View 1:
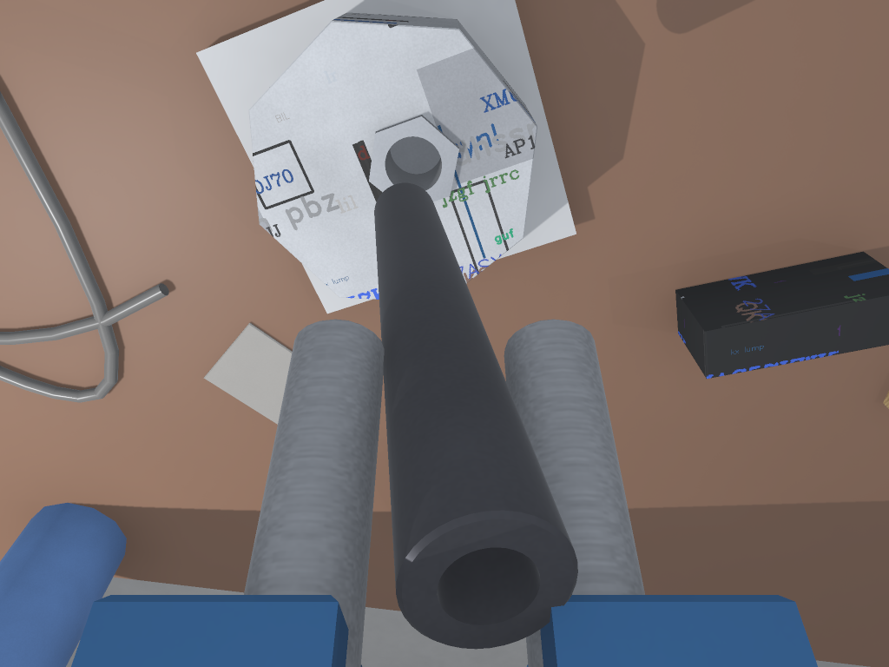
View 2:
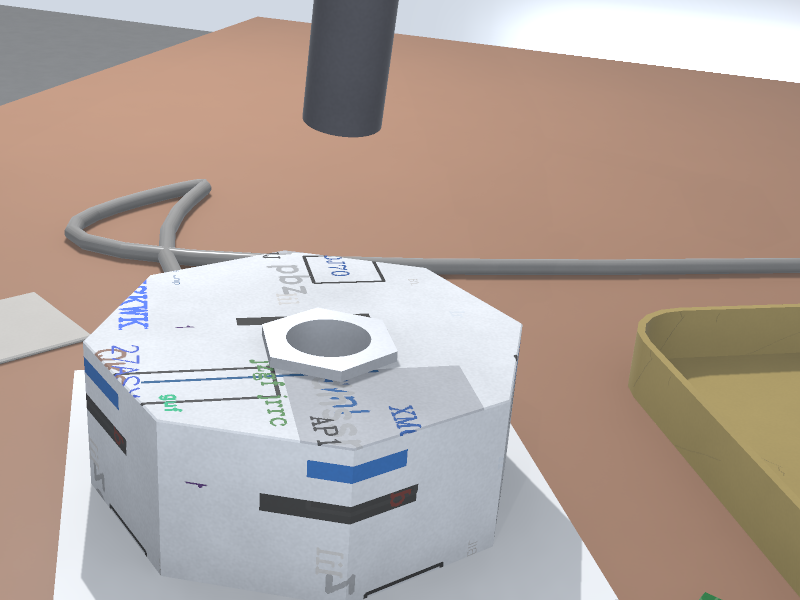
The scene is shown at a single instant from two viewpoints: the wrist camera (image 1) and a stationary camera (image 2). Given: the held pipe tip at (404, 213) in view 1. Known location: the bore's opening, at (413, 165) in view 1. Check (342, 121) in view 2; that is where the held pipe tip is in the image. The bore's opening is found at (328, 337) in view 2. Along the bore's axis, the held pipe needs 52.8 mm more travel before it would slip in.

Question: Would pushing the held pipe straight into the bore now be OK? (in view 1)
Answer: No. Tilt the held pipe's tail end 6 deg left and 6 deg away from the camera, pivoting on its tip. Then guide it straight in.
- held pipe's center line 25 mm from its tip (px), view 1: (410, 238)
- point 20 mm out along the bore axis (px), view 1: (410, 182)
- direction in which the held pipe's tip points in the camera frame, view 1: [-0.11, -0.42, 0.90]
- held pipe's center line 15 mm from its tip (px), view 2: (349, 55)
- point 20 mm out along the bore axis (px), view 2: (332, 259)
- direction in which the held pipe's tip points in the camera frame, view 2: [-0.14, 0.85, 0.51]
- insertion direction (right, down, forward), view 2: [-0.07, 0.91, 0.41]
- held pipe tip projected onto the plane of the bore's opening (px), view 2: (332, 337)
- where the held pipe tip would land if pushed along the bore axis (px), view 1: (412, 163)
